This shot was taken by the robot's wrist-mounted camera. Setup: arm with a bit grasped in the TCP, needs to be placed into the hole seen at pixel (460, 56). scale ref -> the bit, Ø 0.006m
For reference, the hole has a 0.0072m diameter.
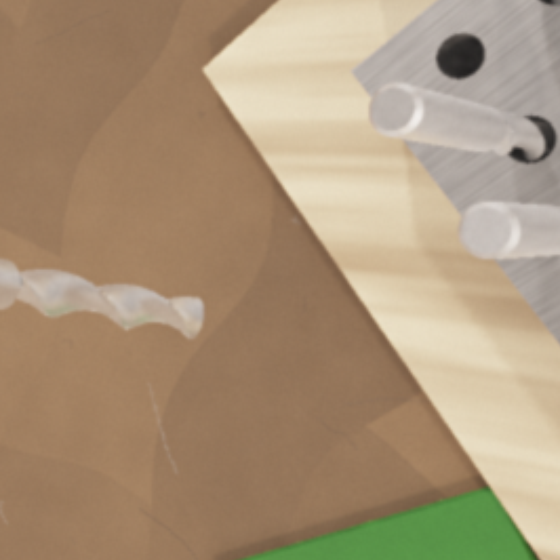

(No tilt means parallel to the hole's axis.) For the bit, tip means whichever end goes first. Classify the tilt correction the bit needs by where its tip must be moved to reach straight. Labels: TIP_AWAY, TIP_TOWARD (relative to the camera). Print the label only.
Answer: TIP_AWAY
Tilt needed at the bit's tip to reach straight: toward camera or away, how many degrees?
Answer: Away, 6°
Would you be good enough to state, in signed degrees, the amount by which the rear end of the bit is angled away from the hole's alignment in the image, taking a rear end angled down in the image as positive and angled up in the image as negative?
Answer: -9°
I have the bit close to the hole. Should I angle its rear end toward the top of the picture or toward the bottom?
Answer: Bottom
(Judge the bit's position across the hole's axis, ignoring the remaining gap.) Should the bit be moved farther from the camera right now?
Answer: No
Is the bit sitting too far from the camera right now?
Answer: Yes
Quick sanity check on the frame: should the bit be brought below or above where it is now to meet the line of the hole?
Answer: Above
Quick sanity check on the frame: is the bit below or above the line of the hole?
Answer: Below
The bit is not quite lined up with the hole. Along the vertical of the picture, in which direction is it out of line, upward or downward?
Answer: Downward
